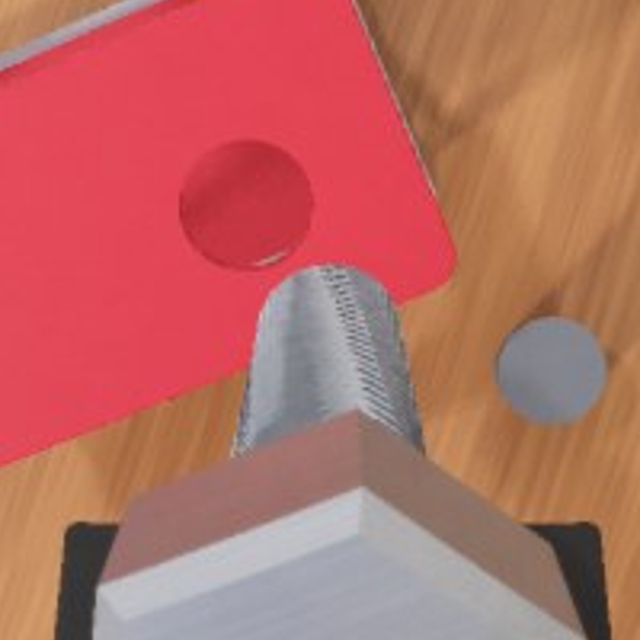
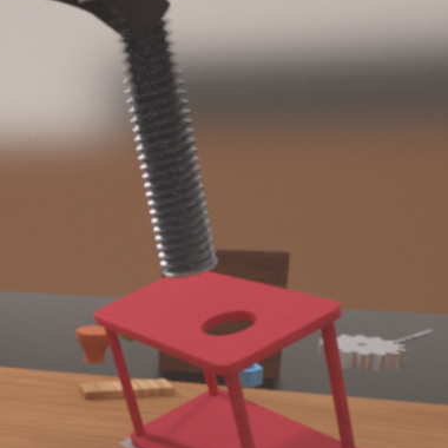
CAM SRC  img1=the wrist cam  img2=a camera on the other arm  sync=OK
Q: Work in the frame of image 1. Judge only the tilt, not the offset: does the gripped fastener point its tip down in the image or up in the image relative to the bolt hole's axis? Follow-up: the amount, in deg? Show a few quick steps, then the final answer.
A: Tip at [329, 331]
50 mm back along its center line: [328, 445]
If it were straight, that would be at [352, 467]
The difference has a component of 21.5 px up in the image
At about 8.85 px/mm, that's 21.5 / 8.85 = 2.4 mm
Its rear end leans asin(2.4 / 50) = 3° that way, so its tip points down in the image
So: down, 3°

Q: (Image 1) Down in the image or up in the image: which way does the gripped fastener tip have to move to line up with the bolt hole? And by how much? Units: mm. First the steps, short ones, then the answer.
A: Tip at [329, 331], bolt hole at [246, 206]
Gap along the axis ≈ 29.9 mm
Pushed straight in, it lands at [320, 276]
Its miss has a component of 71.0 px down in the image
Scale that way ≈ 6.26 px/mm
Offset = 71.0 / 6.26 = 11.3 mm
So: up, 11.3 mm

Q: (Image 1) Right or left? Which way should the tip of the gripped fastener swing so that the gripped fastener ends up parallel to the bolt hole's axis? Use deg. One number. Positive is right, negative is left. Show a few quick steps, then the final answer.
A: Tip at [329, 331]
50 mm back along its center line: [328, 445]
If it were straight, that would be at [352, 467]
The difference has a component of 23.6 px left
At about 9.57 px/mm, that's 23.6 / 9.57 = 2.5 mm
Its rear end leans asin(2.5 / 50) = 3° that way, so its tip points right
So: -3
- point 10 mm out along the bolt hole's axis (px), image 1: [246, 220]
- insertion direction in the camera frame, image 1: [-0.05, -0.15, 0.99]
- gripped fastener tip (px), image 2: [190, 269]
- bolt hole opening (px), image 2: [228, 322]
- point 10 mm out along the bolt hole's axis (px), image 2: [223, 299]
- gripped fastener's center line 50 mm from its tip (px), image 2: [162, 128]
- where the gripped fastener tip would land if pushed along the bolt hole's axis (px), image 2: [207, 342]

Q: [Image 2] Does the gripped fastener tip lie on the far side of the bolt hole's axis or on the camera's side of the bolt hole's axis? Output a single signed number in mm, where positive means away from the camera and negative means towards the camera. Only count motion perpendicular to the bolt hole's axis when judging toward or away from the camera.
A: -13.4
